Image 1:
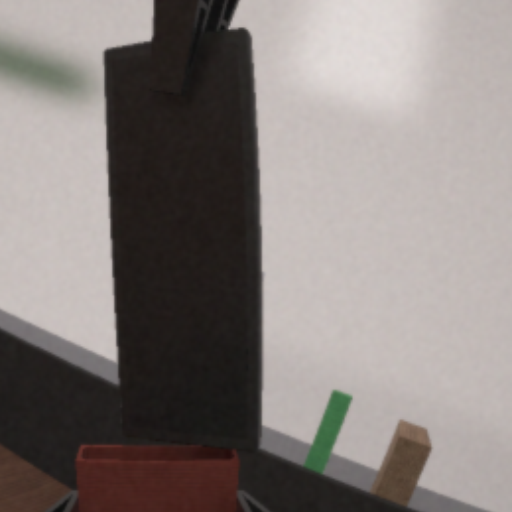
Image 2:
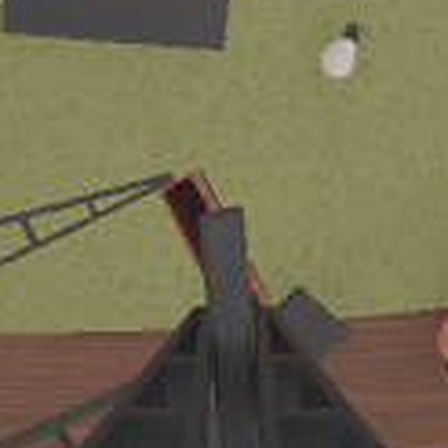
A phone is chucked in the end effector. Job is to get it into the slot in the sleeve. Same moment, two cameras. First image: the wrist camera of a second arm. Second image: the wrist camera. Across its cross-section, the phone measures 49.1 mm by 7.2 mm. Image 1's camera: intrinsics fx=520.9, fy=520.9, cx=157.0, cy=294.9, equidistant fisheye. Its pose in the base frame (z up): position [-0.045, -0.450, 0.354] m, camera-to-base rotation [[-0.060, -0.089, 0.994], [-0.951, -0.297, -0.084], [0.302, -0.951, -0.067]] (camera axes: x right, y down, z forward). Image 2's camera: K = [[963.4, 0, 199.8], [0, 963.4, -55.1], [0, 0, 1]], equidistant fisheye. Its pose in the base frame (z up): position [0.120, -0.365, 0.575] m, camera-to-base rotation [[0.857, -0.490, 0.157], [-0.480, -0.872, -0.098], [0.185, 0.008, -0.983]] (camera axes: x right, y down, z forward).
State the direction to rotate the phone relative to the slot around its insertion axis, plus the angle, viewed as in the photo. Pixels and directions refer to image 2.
counterclockwise, 22°

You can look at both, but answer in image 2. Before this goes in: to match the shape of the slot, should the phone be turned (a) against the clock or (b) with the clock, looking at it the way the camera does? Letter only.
a

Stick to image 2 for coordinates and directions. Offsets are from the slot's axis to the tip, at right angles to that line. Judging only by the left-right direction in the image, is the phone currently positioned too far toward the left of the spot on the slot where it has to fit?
No

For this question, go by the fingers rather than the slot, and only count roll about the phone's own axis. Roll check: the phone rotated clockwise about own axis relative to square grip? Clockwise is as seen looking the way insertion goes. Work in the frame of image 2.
no

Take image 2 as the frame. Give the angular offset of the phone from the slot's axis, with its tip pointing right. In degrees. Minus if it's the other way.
1

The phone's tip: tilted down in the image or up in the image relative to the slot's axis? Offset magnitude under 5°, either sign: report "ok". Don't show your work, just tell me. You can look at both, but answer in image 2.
ok

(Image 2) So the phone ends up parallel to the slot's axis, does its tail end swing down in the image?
yes

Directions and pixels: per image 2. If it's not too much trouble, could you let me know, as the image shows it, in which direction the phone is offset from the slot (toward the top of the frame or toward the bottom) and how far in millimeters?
Toward the bottom of the frame, 9 mm
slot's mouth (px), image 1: (157, 453)
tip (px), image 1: (189, 441)
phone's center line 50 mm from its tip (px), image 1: (185, 299)
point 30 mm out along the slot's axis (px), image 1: (157, 371)
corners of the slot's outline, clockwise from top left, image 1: (83, 446), (231, 446), (235, 459), (79, 459)
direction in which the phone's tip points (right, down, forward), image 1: [0.04, 0.99, 0.16]
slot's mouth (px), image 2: (214, 256)
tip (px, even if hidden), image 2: (239, 284)
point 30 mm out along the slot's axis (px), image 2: (212, 266)
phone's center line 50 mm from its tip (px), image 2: (237, 300)
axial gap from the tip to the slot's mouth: 0.003 m
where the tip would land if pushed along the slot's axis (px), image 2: (239, 283)
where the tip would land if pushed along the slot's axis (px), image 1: (189, 449)
